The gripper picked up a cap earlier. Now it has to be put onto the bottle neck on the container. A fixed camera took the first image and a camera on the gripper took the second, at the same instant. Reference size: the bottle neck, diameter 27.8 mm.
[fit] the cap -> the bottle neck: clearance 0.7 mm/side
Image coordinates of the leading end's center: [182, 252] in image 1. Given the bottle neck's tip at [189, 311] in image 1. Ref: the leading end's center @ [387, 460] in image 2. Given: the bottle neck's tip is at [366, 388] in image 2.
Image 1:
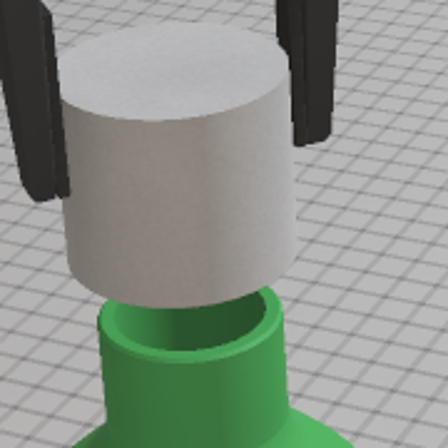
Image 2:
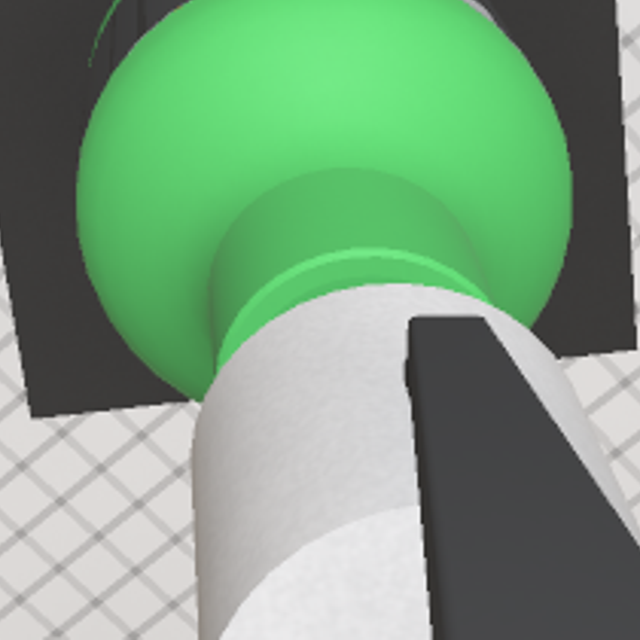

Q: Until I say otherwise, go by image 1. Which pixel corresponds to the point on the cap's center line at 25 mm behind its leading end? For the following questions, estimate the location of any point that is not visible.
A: [171, 97]
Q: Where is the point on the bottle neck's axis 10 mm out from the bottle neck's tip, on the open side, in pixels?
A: [185, 252]
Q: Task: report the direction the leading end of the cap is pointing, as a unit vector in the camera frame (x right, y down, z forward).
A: [0.05, 0.89, 0.45]
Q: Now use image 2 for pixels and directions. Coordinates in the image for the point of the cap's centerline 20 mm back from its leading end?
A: [427, 621]
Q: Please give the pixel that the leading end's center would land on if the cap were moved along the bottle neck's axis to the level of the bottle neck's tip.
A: [371, 392]
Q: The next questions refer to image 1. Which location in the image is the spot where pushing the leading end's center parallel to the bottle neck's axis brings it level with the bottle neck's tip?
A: [187, 313]
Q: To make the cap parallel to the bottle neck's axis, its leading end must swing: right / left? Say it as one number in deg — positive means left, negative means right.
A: 0
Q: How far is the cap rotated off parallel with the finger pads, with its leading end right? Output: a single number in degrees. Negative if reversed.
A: 0
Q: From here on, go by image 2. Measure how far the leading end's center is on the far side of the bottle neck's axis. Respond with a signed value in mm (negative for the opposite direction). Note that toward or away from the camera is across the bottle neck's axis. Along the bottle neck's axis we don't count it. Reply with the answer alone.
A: 1
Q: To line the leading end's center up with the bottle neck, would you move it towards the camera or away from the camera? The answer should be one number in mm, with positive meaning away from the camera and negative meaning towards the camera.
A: -1
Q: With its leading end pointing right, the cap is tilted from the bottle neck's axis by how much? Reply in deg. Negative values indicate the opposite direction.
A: 0
